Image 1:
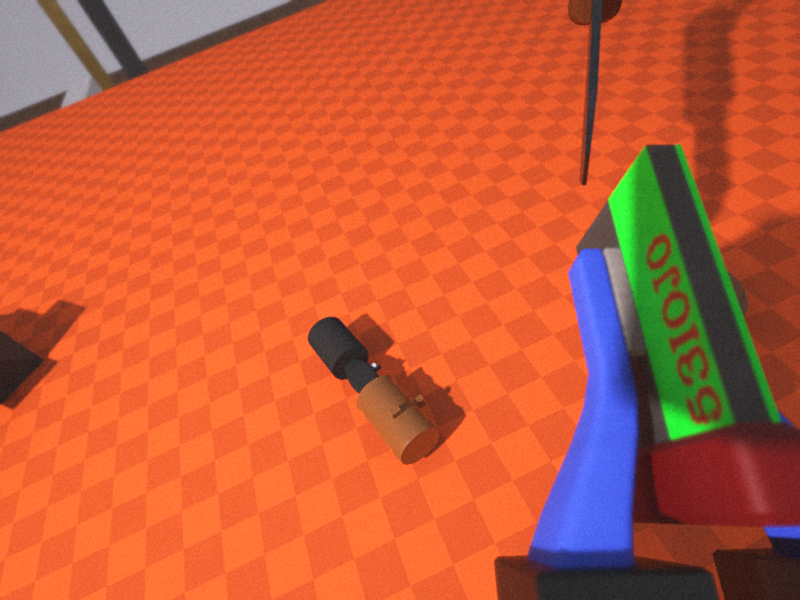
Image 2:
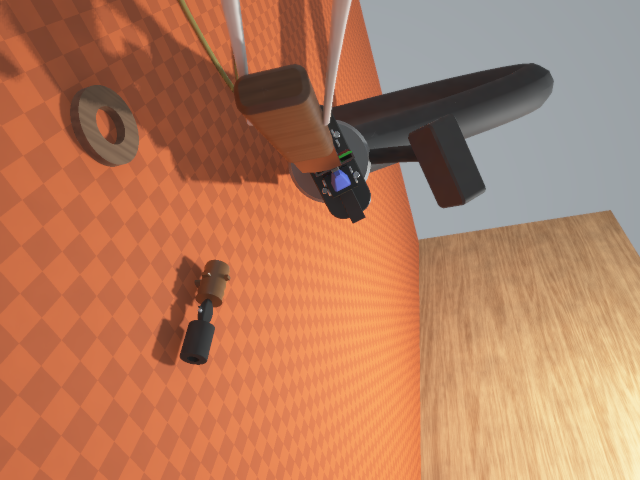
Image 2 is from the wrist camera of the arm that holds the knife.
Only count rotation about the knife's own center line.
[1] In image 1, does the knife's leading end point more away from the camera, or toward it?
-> toward

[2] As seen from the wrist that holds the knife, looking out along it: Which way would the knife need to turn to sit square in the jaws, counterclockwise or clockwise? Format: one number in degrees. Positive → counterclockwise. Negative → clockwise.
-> -9

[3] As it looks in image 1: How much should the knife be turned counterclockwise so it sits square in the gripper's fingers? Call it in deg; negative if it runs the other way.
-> +9

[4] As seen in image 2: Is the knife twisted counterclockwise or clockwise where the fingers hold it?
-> counterclockwise
